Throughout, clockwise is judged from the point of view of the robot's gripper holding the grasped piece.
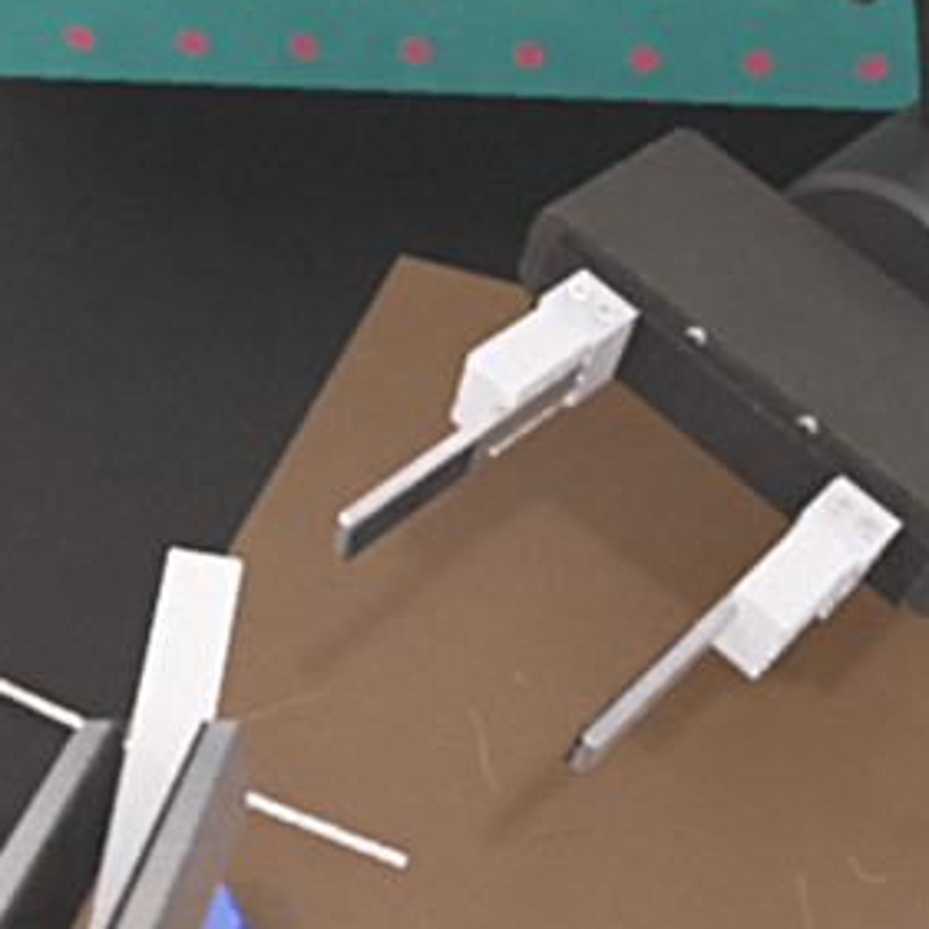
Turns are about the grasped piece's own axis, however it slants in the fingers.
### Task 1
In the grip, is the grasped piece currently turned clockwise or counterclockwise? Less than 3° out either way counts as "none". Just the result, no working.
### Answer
Clockwise
